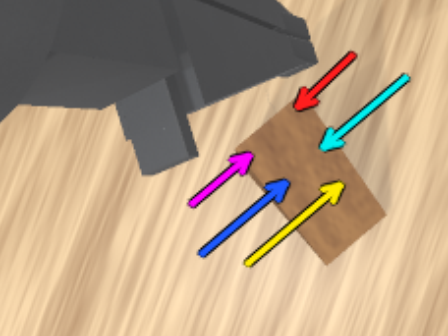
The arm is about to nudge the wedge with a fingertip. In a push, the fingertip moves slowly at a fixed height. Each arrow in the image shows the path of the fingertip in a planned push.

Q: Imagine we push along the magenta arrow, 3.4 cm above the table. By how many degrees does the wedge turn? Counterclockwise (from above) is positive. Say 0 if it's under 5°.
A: -14
